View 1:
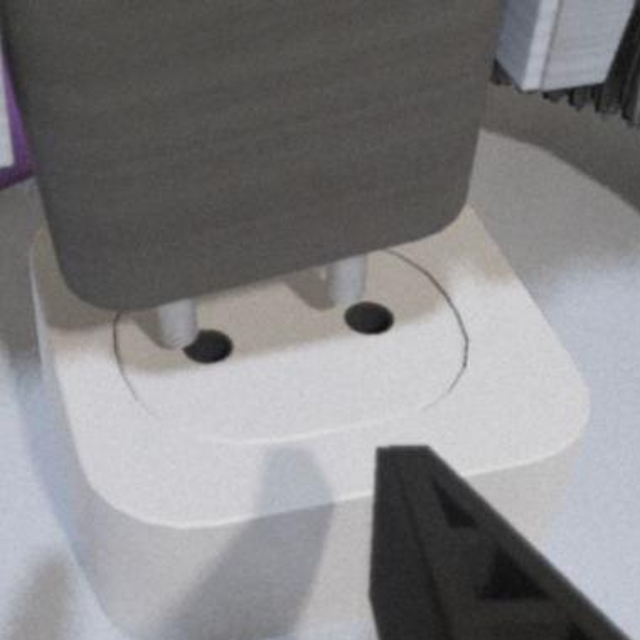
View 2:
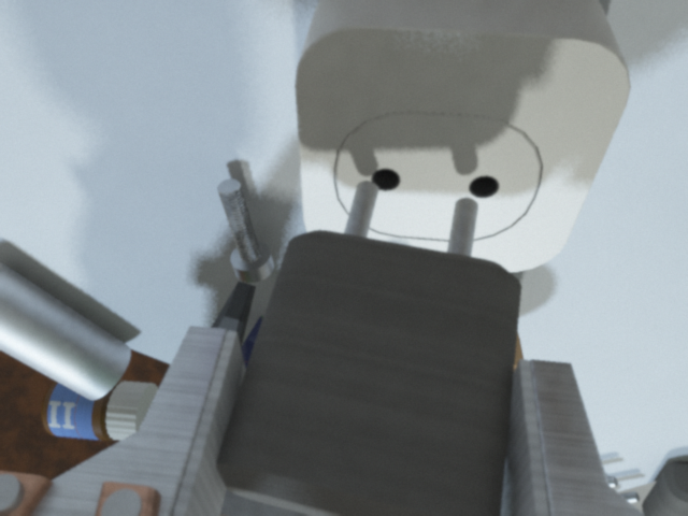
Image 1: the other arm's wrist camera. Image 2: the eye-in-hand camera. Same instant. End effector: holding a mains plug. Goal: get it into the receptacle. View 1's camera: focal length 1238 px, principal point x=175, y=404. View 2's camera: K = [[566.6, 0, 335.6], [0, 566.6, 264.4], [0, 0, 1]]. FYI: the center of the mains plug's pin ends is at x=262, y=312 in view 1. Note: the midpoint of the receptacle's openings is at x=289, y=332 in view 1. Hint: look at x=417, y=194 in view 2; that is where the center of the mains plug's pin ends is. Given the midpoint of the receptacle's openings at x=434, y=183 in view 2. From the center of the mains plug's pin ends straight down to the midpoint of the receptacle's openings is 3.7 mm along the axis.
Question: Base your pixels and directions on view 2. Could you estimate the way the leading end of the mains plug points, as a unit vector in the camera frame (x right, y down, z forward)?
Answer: [0.24, -0.85, 0.47]
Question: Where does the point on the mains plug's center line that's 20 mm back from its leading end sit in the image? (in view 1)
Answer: x=258, y=192
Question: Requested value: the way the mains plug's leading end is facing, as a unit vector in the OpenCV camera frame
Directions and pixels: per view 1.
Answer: [0.08, 0.51, 0.86]
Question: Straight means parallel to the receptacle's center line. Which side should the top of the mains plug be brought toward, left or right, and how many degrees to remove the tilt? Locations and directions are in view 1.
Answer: Right, 3°
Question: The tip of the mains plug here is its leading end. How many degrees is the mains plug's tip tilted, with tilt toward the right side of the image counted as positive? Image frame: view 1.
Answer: 3°
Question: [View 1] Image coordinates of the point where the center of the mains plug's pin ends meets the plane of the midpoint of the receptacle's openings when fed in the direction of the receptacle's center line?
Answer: x=261, y=336
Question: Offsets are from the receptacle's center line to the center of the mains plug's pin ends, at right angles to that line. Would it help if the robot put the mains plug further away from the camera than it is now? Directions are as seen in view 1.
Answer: Yes
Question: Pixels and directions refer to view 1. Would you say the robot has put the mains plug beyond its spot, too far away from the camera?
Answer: No
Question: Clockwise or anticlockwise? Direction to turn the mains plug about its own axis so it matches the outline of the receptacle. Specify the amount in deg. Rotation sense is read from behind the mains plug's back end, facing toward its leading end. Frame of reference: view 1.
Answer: 0 degrees
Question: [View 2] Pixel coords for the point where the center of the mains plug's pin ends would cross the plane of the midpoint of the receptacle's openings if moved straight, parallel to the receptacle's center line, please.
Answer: x=417, y=181
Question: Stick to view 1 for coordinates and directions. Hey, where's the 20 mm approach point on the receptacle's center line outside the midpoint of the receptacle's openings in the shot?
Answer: x=300, y=186
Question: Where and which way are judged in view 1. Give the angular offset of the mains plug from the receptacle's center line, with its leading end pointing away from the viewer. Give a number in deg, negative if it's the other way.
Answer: 13
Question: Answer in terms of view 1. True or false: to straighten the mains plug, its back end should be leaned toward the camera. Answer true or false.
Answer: false
